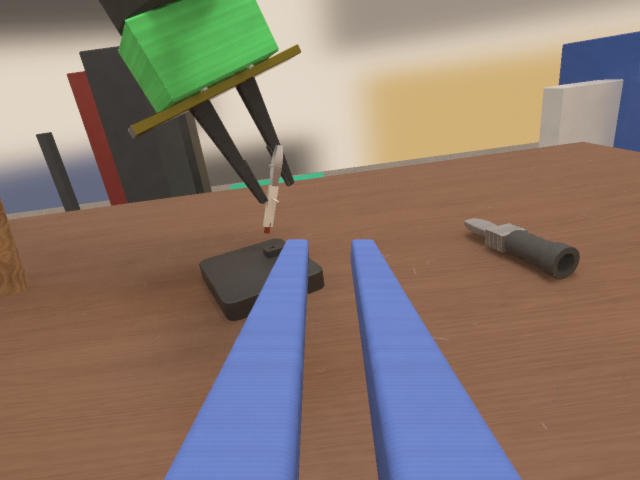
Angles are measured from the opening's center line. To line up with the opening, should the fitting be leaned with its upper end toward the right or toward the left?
Its upper end should be leaned toward the left.

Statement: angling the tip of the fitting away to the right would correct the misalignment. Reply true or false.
true

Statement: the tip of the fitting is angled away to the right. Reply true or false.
false

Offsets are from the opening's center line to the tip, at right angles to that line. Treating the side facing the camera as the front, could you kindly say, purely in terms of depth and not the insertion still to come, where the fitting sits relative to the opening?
Behind it

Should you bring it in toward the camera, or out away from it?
In toward the camera

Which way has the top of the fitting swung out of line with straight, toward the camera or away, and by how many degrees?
Away from the camera, 6°

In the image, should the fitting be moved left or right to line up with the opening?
Right
